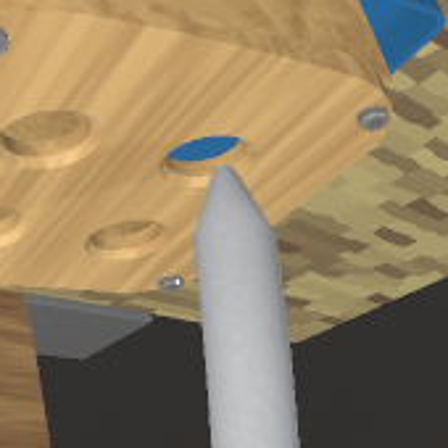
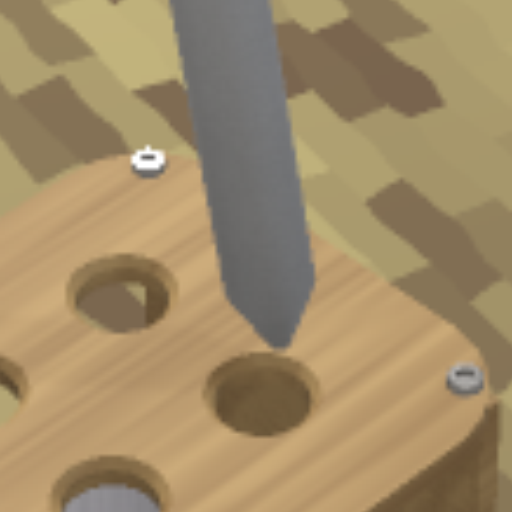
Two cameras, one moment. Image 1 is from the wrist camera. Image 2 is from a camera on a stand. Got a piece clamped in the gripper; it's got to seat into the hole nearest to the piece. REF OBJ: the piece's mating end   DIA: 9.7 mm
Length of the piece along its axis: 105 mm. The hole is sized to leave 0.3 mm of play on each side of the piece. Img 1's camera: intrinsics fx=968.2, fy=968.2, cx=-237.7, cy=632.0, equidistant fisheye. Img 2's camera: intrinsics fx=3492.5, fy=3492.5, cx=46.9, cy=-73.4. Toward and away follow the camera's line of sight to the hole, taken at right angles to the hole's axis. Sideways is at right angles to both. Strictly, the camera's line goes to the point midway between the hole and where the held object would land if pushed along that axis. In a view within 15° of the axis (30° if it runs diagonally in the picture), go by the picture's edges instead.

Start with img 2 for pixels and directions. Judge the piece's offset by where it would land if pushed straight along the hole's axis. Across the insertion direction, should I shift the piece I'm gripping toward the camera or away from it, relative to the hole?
I should shift it toward the camera.

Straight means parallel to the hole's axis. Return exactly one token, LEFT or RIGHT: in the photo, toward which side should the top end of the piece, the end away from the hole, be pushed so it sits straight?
RIGHT

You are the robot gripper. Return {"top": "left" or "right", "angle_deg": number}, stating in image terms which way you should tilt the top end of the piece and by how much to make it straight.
{"top": "right", "angle_deg": 7}

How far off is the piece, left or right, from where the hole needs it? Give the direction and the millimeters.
1.9 mm right
